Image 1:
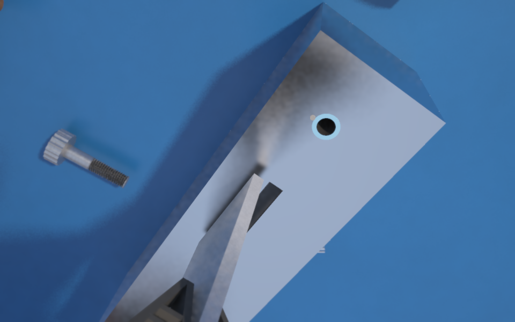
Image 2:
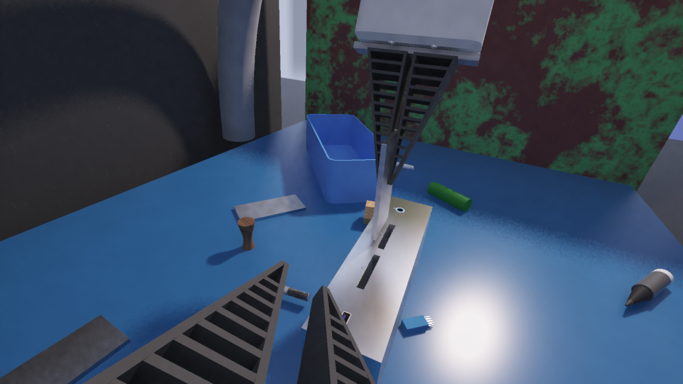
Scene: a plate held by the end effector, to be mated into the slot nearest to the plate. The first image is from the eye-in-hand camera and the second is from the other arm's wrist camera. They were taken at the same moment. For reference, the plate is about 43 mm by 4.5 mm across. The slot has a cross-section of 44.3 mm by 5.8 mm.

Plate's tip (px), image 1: x=229, y=212
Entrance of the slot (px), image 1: x=245, y=222
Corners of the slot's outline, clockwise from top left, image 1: x=269, y=182, x=281, y=190, x=223, y=258, x=212, y=251
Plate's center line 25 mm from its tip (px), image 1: x=214, y=250
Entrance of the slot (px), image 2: x=387, y=235
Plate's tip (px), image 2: x=379, y=227
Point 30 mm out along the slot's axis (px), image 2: x=391, y=209
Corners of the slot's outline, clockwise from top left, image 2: x=390, y=223, x=395, y=225, x=383, y=249, x=377, y=247
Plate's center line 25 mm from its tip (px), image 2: x=382, y=206
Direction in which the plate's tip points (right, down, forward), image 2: [-0.04, 0.87, 0.49]
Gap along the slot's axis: 0.4 cm
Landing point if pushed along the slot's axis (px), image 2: x=379, y=231
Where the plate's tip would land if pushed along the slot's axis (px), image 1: x=231, y=206
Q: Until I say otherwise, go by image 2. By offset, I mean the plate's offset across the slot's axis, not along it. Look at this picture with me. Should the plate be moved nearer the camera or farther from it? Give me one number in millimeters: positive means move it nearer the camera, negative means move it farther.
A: +5 mm
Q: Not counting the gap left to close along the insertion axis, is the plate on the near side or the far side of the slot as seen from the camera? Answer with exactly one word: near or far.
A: far
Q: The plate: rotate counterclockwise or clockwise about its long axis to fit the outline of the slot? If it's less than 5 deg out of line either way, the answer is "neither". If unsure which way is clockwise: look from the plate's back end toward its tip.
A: neither
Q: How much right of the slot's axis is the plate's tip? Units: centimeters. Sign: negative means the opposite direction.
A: -0.8
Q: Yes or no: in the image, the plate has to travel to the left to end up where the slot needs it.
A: No
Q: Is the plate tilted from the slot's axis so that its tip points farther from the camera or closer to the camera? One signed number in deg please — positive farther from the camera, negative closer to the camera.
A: 1
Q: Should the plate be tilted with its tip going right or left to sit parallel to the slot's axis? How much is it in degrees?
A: 1 deg left
